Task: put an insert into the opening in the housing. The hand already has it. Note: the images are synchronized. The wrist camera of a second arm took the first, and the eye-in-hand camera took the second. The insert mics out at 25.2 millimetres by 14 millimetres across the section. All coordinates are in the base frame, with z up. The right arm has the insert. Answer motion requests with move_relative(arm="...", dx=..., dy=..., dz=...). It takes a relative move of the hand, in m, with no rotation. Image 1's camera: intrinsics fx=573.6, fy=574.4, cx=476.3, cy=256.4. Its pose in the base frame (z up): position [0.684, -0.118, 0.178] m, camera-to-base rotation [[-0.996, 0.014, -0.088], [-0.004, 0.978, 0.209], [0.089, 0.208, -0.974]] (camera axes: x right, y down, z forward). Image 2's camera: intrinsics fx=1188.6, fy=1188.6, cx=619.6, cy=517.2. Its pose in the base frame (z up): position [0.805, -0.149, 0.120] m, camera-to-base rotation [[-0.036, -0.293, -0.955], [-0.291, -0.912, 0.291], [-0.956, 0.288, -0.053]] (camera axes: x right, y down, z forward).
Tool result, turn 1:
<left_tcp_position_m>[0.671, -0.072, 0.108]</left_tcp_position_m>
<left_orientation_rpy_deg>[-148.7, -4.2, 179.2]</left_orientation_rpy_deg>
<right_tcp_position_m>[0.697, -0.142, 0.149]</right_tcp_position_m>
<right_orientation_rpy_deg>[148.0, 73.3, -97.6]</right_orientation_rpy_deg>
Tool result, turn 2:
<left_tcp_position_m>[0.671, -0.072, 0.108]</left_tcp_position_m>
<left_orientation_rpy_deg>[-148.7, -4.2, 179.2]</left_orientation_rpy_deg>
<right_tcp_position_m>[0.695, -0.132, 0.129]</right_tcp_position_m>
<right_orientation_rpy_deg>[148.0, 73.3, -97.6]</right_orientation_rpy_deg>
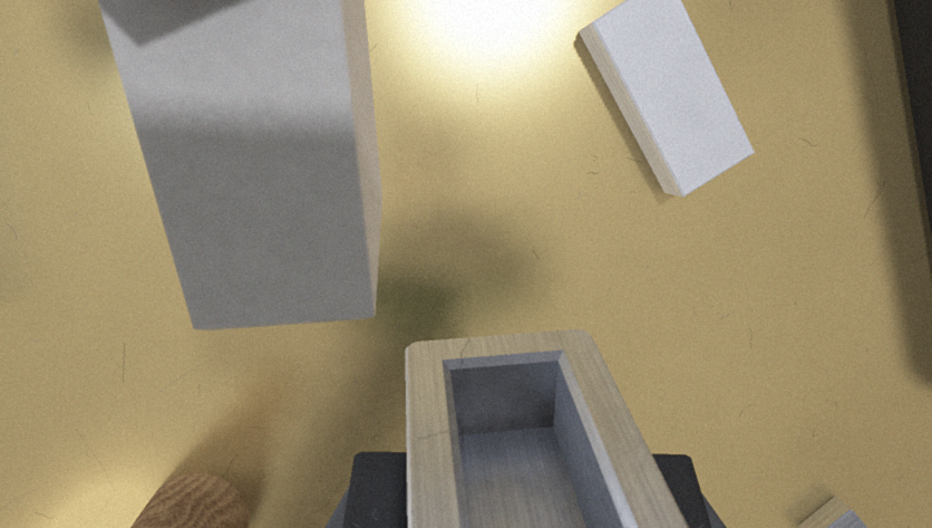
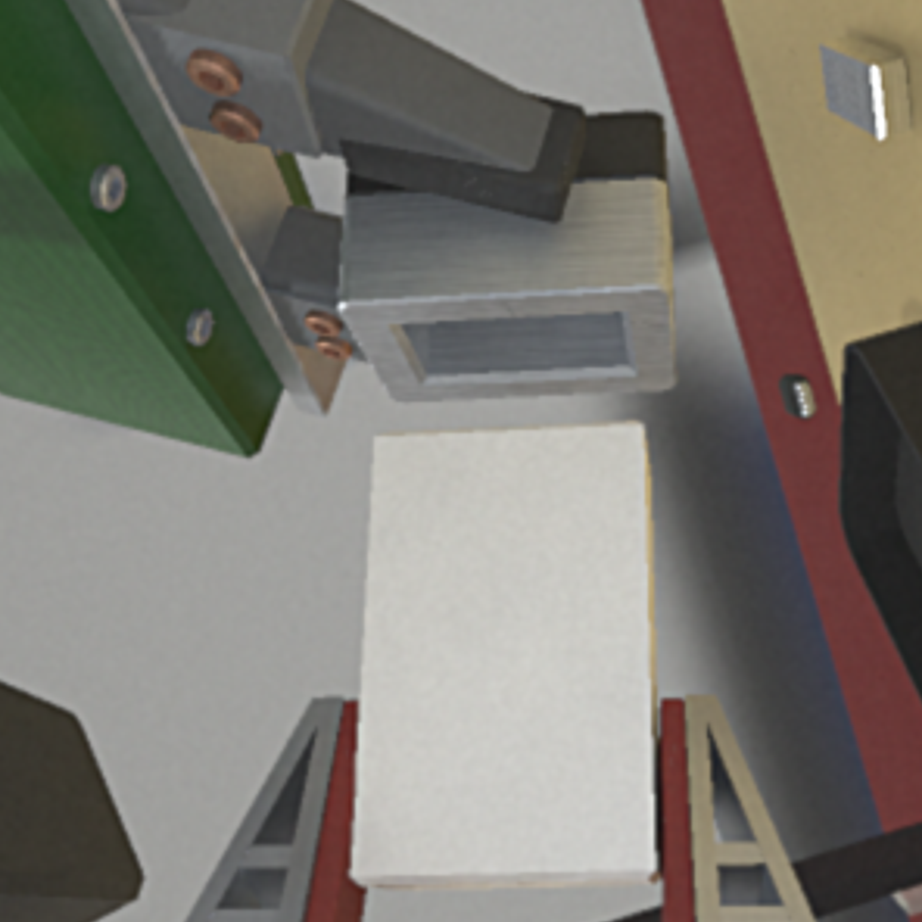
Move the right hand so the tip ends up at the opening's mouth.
move_relative(arm="right", dx=-0.022, dy=0.021, dz=-0.003)
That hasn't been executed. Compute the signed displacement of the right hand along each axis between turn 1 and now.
[-0.002, 0.010, -0.020]
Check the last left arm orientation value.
[-148.7, -4.2, 179.2]
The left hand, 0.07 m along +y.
move_relative(arm="left", dx=0.000, dy=0.070, dz=0.000)
